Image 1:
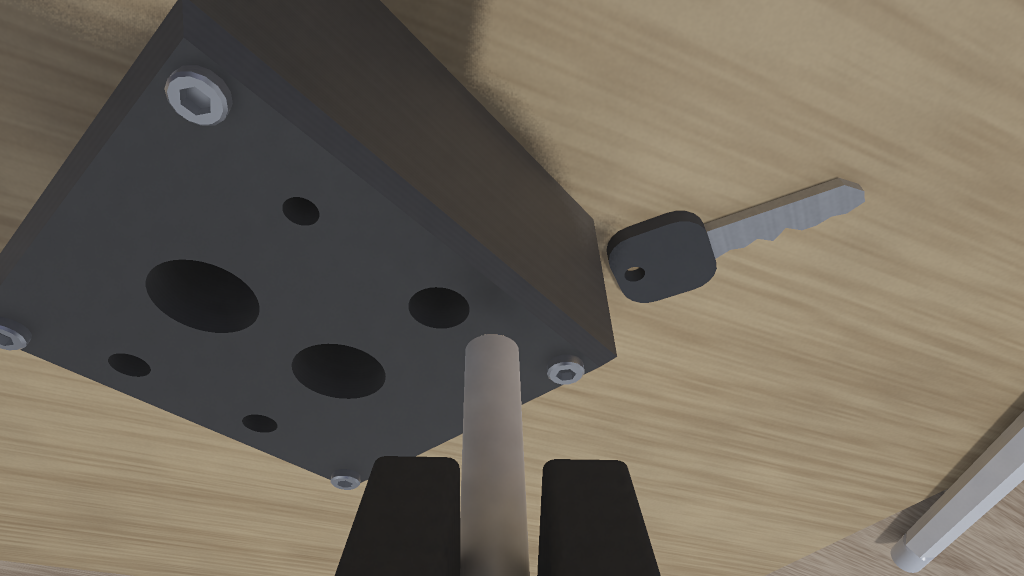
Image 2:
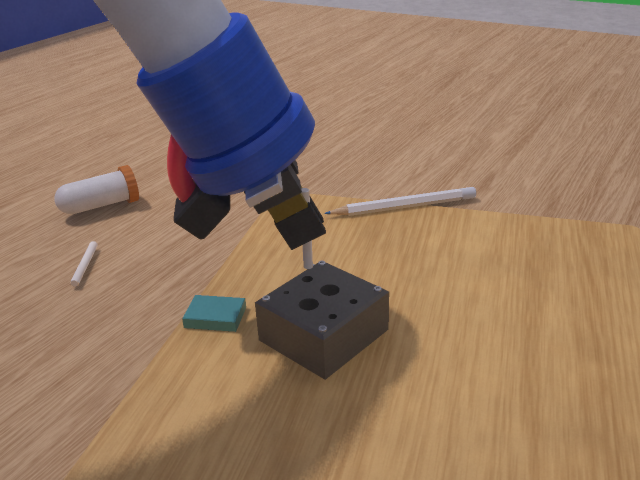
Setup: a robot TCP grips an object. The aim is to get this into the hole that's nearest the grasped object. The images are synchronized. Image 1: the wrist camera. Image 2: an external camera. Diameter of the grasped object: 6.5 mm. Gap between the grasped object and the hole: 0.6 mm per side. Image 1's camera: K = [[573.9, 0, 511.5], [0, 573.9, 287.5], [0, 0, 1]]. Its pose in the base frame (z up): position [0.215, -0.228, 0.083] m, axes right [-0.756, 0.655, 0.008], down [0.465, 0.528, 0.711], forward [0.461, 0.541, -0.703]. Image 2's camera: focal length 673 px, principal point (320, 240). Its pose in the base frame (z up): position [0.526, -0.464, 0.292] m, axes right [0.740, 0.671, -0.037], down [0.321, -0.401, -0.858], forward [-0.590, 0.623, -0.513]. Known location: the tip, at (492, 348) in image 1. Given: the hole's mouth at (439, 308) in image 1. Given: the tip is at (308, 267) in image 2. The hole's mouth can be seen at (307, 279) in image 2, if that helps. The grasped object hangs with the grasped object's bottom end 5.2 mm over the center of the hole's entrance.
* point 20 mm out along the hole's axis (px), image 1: (423, 452)
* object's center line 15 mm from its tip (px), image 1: (493, 461)
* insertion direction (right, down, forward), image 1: [-0.01, -0.71, 0.70]
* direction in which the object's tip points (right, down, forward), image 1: [-0.03, -0.71, 0.70]
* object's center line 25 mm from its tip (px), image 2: (306, 235)
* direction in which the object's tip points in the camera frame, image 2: [0.03, 0.87, 0.49]
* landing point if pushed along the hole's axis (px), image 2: (308, 273)
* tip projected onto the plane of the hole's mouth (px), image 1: (492, 316)

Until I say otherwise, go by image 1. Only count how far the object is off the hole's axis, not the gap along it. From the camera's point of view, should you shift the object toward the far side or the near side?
The near side

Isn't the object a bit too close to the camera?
No

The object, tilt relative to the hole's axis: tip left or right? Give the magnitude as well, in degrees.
1 degree left

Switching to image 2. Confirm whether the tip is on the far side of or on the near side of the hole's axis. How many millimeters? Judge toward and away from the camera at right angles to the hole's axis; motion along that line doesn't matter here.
6.9 mm to the far side
